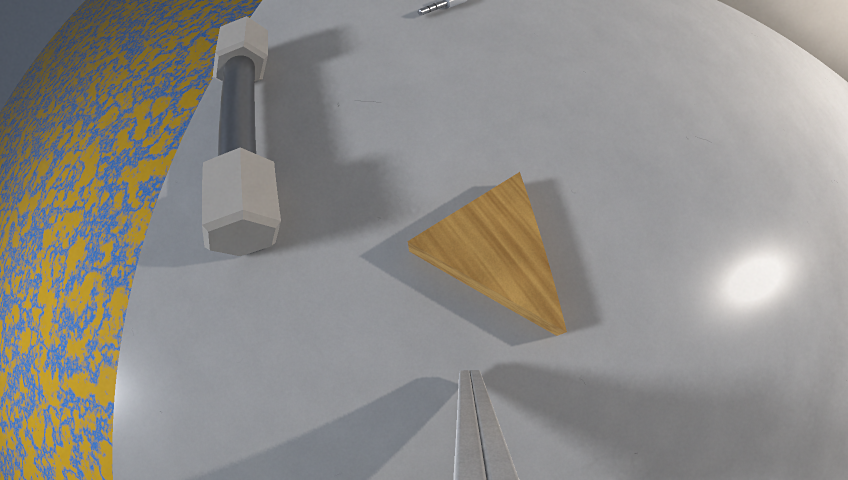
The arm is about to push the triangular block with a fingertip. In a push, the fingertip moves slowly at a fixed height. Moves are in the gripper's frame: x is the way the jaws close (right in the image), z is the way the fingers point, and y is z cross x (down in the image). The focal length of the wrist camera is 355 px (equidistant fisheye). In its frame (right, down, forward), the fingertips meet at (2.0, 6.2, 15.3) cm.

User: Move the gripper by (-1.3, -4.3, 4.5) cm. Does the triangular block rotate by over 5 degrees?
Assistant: Yes.

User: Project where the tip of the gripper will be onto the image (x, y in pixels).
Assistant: (438, 248)

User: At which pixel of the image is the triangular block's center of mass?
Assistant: (497, 249)

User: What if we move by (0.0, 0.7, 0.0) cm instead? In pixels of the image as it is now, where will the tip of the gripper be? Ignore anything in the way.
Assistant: (467, 386)

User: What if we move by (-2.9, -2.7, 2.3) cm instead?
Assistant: (404, 299)

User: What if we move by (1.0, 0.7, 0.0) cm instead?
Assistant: (488, 385)
